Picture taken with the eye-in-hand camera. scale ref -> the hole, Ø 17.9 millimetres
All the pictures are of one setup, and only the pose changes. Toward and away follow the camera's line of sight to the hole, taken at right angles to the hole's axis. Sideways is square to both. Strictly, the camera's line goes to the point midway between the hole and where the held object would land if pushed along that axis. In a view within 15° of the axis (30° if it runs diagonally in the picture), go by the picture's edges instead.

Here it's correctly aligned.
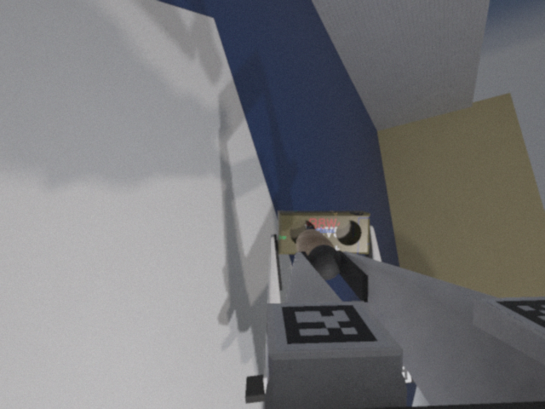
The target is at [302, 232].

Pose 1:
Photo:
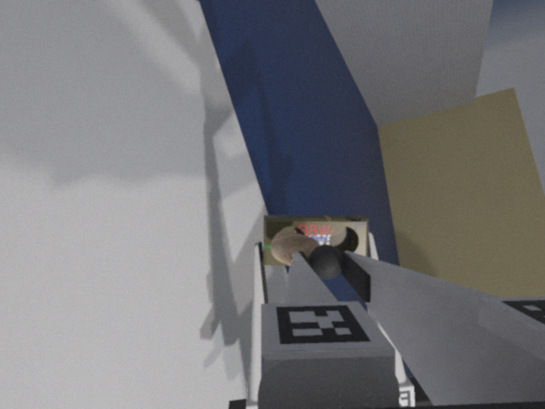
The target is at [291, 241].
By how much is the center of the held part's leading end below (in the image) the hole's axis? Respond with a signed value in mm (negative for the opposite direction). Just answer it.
0
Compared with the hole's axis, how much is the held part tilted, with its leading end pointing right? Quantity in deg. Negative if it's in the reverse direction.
-25
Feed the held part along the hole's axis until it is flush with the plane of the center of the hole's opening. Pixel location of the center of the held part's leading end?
[283, 241]
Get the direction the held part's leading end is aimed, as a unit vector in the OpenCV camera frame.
[-0.46, -0.05, 0.89]

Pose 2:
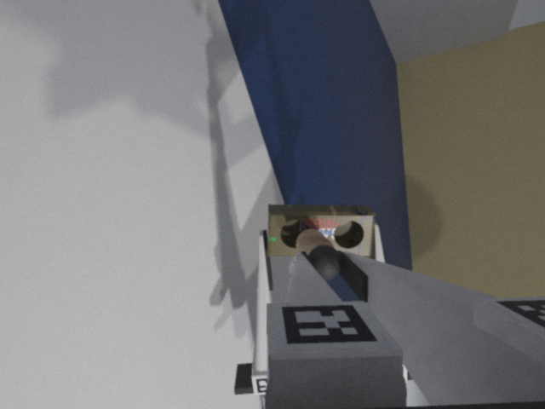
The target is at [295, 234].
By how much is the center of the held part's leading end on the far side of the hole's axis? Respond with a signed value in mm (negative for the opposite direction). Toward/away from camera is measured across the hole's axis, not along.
5
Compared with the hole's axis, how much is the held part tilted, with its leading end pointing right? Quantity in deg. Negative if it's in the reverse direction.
-5
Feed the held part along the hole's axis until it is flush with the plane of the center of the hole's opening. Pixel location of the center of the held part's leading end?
[309, 238]
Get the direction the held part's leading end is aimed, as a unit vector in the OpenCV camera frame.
[-0.05, -0.06, 1.00]

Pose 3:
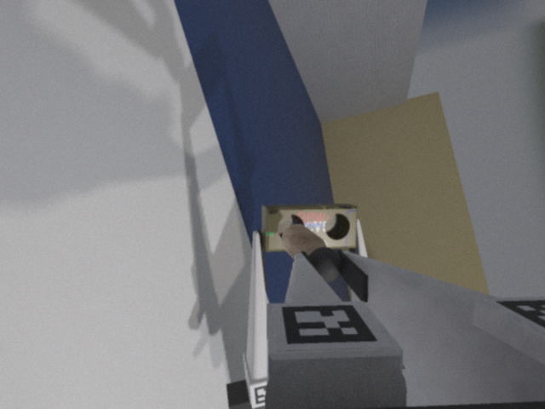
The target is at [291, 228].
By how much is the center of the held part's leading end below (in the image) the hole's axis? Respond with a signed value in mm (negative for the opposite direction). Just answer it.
1
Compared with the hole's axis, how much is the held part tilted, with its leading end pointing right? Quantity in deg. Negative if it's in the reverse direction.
-2
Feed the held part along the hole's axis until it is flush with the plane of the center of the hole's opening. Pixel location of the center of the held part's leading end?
[285, 230]
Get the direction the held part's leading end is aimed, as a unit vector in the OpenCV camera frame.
[-0.27, -0.17, 0.95]

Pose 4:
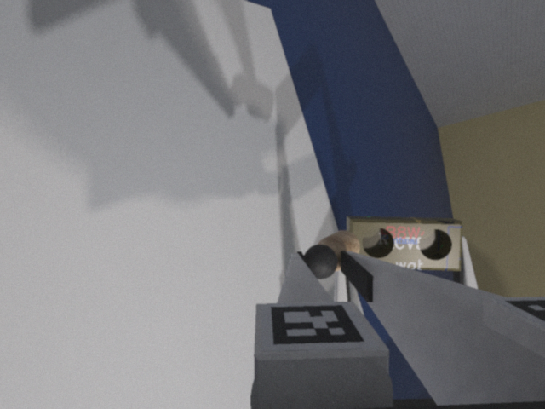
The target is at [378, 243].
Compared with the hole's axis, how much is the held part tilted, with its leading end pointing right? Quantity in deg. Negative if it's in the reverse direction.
22
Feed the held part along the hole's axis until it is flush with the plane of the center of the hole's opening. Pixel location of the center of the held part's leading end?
[343, 242]
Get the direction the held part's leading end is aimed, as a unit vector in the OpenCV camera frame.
[0.46, -0.05, 0.88]

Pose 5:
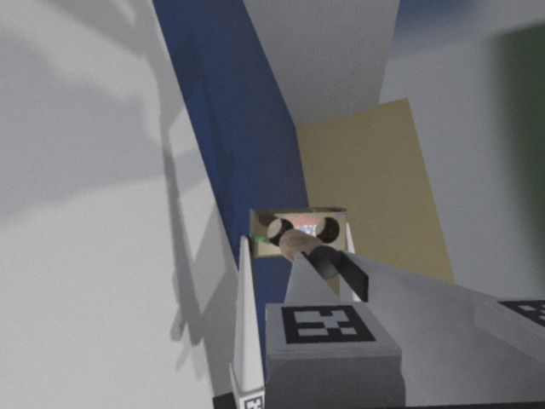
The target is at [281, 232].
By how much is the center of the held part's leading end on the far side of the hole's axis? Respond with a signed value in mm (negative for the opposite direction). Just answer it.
2
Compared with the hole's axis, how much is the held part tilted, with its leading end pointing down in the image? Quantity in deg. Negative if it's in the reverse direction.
0
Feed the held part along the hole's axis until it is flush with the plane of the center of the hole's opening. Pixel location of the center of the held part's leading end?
[282, 237]
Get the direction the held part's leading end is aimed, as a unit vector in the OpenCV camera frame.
[-0.31, -0.07, 0.95]

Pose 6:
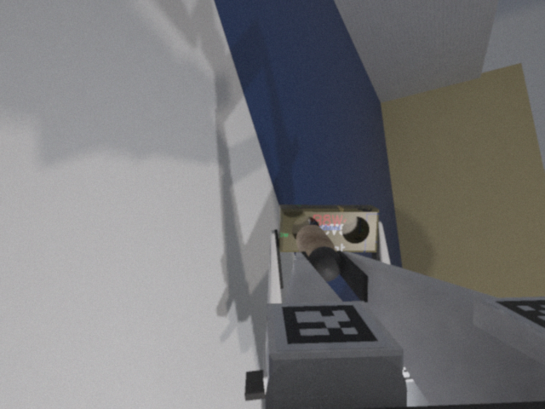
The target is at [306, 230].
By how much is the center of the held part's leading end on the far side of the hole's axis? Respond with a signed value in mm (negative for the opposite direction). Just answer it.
0
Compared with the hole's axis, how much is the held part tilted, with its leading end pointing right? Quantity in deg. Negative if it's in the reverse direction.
0
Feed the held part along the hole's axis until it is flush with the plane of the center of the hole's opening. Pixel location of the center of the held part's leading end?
[306, 230]
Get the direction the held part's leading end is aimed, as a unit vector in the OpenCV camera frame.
[-0.05, -0.15, 0.99]

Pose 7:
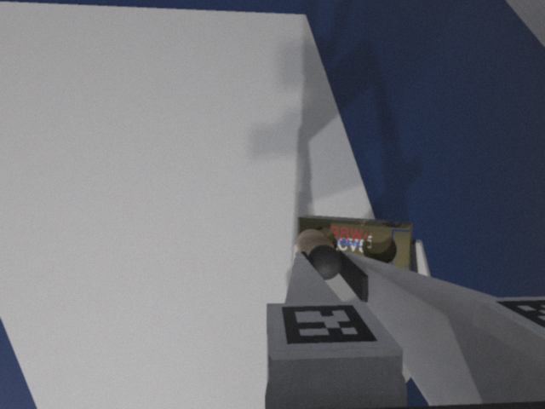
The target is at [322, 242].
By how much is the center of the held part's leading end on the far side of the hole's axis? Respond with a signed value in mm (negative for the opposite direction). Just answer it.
4
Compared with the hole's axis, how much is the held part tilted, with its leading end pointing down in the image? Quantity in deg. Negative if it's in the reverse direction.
-15
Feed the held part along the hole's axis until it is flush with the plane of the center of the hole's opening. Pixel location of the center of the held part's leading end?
[314, 242]
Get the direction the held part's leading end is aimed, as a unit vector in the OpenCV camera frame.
[-0.05, -0.06, 1.00]
